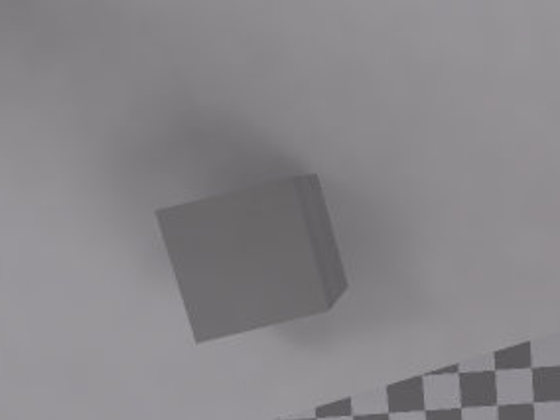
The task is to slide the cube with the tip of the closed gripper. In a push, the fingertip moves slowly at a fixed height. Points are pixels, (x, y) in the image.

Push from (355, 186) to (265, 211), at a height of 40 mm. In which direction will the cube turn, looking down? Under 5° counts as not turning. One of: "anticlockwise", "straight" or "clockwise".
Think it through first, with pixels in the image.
In the image, it goes mostly left.
The center of mass is at (261, 252). Projected to the push's height, it's at (251, 257).
The push's line passes above the center of mass.
Pushing left, above the center of mass, turns it counterclockwise.
Answer: anticlockwise
